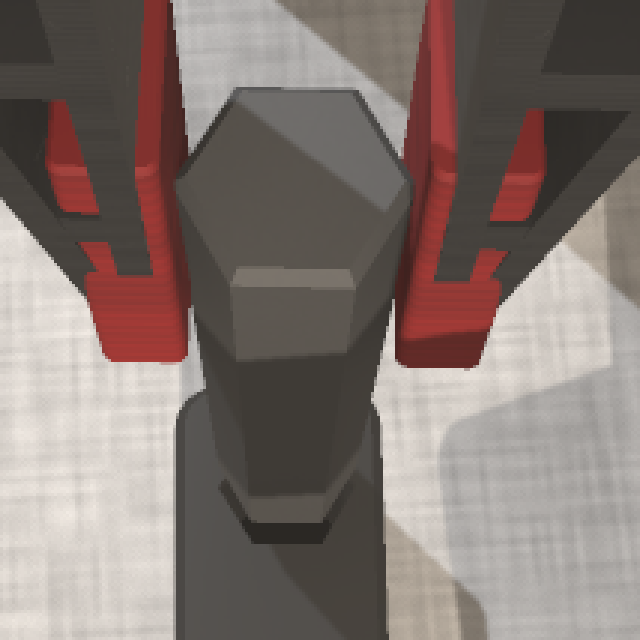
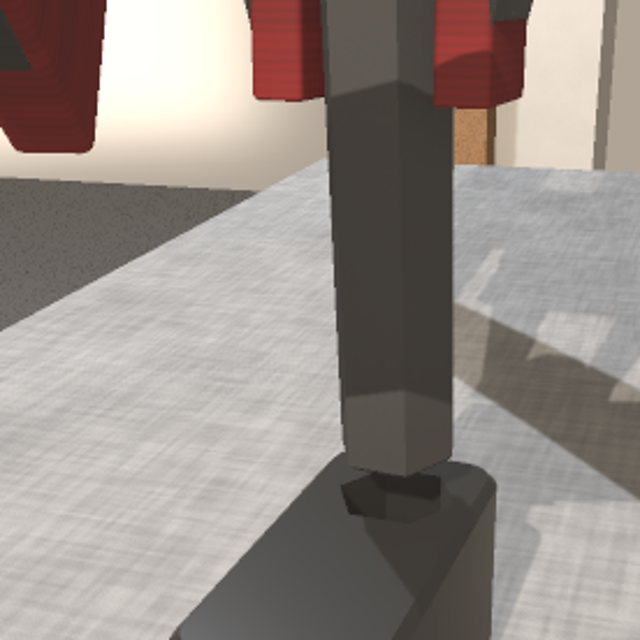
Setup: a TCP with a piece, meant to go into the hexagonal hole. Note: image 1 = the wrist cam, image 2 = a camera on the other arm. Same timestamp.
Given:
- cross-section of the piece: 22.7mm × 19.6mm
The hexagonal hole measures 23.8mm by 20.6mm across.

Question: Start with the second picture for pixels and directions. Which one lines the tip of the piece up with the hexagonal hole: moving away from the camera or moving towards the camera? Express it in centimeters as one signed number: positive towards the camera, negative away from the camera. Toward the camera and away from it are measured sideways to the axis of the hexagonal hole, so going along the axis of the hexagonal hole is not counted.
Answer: 0.02
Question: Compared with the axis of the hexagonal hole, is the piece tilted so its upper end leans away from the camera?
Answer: No
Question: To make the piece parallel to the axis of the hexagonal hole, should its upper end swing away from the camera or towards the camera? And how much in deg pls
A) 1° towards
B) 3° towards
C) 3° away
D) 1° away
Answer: C
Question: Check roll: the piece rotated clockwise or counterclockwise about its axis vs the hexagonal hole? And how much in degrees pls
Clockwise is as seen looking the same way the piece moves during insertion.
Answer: 2° clockwise
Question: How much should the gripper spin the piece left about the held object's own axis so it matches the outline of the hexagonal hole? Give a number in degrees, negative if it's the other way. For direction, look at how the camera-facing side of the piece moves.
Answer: -2
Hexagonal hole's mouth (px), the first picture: [286, 487]
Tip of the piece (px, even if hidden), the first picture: [287, 467]
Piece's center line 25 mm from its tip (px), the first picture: [288, 415]
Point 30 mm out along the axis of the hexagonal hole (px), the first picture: [288, 417]
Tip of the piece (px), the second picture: [396, 452]
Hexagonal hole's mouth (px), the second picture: [396, 494]
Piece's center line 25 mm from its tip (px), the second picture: [393, 331]
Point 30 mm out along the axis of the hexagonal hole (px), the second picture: [395, 350]
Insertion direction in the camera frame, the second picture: [0.02, 0.91, 0.41]
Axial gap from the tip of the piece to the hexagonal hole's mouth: 0.90 cm
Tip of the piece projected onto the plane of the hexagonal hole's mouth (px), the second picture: [396, 494]
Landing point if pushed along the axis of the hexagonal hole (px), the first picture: [286, 486]
